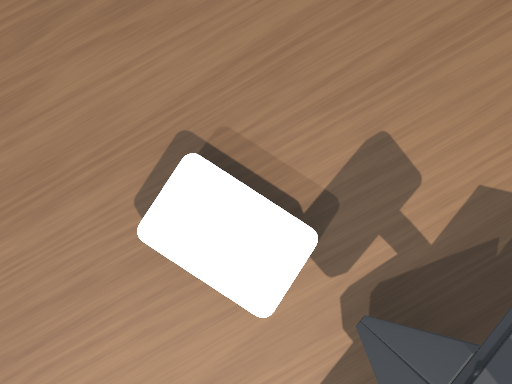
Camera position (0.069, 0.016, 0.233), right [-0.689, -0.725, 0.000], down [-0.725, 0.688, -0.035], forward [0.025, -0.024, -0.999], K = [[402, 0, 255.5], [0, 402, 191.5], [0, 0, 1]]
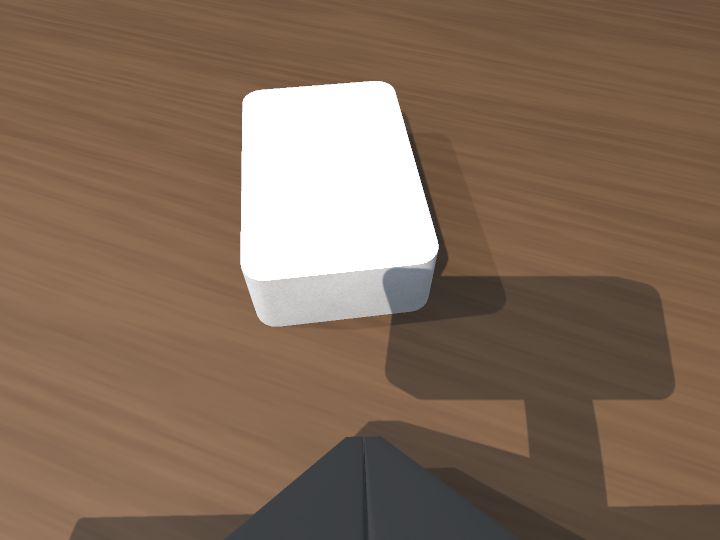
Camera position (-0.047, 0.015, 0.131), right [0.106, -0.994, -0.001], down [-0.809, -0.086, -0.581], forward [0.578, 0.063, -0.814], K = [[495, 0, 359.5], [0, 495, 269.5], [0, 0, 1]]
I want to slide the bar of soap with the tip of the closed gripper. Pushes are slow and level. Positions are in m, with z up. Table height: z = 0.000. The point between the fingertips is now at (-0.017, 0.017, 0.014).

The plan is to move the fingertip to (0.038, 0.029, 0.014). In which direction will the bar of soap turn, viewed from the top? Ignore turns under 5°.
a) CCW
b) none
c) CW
b

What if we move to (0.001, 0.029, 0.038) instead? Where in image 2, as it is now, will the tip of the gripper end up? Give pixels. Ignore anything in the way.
(318, 335)

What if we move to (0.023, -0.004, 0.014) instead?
(456, 317)
